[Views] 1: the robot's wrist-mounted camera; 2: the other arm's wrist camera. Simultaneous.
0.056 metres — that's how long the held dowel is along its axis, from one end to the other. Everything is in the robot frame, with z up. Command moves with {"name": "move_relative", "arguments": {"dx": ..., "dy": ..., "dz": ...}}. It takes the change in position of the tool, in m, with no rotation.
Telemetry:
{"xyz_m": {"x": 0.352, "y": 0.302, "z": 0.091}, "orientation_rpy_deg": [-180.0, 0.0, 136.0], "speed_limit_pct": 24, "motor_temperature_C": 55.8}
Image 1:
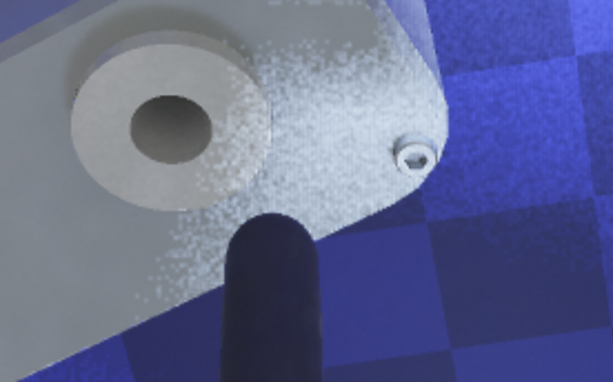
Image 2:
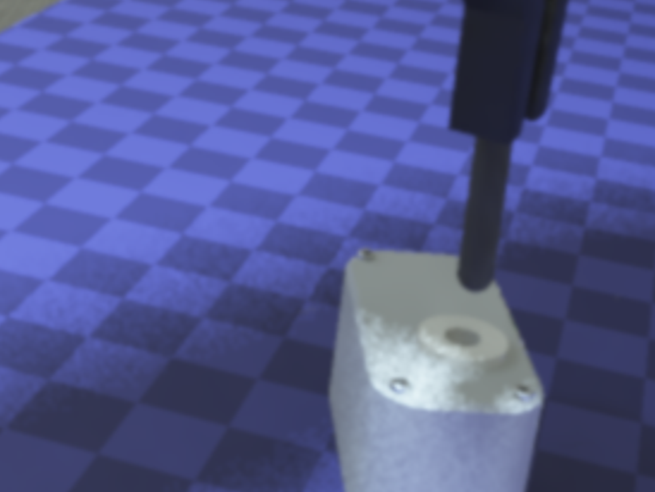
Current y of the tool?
0.302 m
